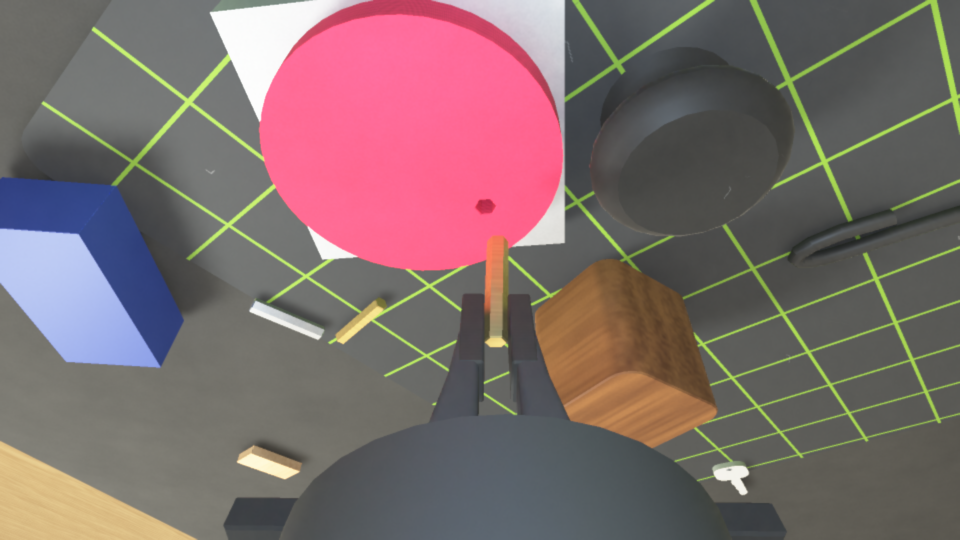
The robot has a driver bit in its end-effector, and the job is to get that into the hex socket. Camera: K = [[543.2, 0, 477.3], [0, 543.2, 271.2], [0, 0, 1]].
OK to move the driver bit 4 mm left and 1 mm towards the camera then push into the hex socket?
Not yet. Tilt the driver bit's back end 8° towards the camera, pivoting on its tip. Turn it 6° counterclockwise, as seen from its back end. Then make that move, and slide it straight in.
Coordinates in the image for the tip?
(497, 240)
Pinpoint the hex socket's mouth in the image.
(485, 207)
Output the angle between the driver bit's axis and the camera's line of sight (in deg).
51°
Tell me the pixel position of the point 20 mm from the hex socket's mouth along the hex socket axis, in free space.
(485, 251)
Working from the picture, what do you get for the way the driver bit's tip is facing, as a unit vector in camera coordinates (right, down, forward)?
[0.04, -0.81, 0.59]
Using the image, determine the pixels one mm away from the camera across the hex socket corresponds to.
2.5
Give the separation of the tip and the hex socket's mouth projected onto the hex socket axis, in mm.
15 mm
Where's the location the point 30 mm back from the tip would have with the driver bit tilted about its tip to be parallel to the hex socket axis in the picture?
(498, 320)
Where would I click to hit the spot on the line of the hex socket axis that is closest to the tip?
(485, 238)
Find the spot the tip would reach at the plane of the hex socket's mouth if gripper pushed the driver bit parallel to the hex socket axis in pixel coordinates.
(497, 209)
